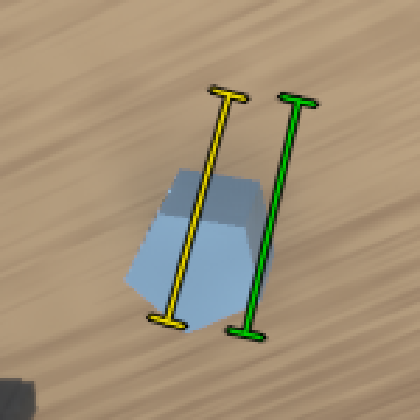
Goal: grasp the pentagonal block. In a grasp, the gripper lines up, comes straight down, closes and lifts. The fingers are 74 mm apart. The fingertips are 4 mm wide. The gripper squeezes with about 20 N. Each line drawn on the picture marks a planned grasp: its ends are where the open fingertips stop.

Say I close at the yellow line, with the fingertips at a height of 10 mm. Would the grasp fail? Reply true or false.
false
